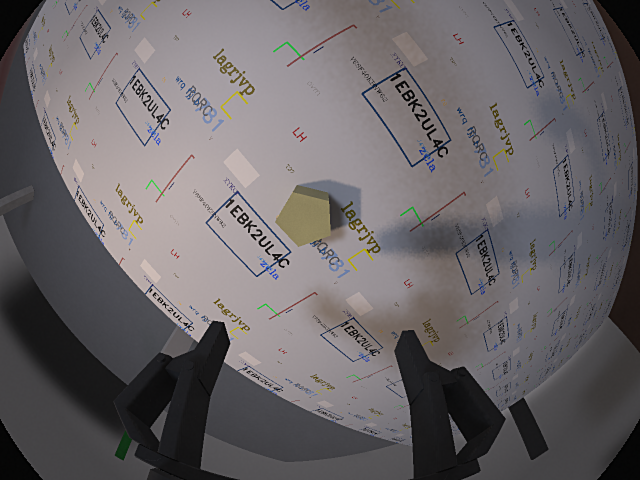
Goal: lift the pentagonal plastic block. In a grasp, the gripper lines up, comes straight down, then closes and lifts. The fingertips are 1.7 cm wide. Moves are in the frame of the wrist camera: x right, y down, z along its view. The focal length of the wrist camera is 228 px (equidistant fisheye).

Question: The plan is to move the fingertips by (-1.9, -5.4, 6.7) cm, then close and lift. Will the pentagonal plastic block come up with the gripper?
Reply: Yes
